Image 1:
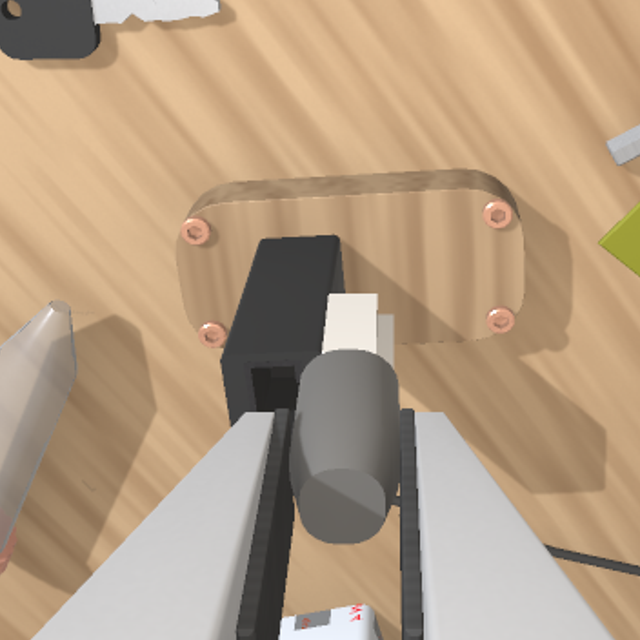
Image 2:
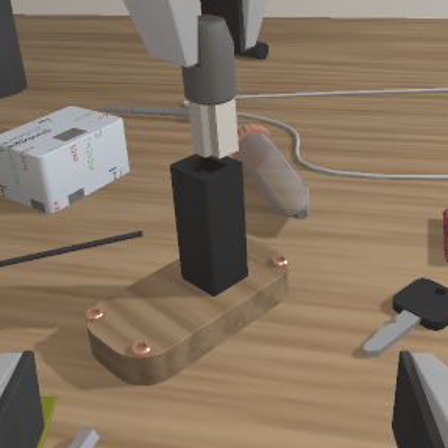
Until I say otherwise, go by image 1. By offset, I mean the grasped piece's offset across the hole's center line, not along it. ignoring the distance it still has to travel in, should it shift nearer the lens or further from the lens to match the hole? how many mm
further from the lens, 26 mm

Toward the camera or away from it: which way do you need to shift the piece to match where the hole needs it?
Away

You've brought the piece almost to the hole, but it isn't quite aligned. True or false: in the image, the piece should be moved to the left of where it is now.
True

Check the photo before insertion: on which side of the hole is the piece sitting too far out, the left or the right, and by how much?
The right, 10 mm

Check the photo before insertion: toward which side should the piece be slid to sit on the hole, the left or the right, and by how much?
The left, 10 mm

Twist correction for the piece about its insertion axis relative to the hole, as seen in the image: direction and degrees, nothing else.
counterclockwise 4.0°

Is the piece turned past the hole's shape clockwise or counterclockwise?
clockwise

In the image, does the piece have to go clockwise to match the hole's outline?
No.
